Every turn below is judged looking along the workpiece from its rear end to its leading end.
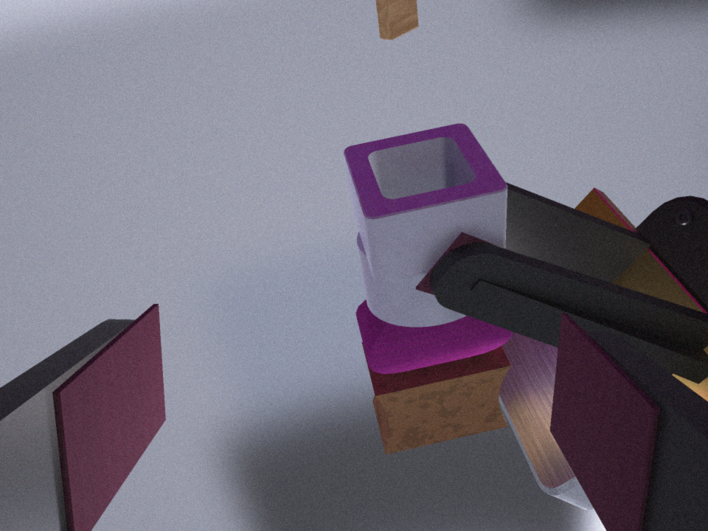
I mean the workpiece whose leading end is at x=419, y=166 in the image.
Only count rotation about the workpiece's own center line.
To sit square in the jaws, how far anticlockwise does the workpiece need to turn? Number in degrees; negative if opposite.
-4
